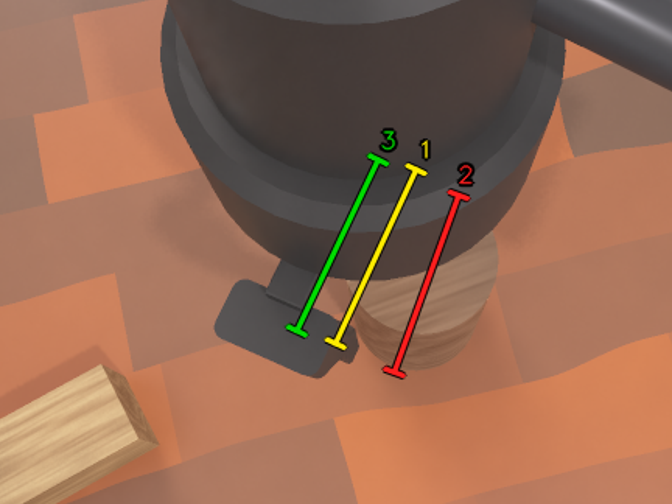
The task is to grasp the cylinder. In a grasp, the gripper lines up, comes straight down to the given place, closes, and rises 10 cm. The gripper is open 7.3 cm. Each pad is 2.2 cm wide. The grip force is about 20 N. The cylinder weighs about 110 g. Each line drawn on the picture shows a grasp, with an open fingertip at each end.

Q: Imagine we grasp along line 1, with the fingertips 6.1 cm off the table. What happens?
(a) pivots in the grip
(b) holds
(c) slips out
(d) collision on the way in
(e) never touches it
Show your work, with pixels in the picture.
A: Open fingertips: (335, 343) and (416, 169)
Way in: clear.
The fingers overlap it by 2.1 cm from their tips.
Width at the pads: 5.0 cm
Once gripped, the pads press on it about 20° from head-on.
Weight: about 110 g
Center of mass: (418, 286), 1.8 cm horizontally from the middle of where it's gripped
The pads can hold that.
Answer: b
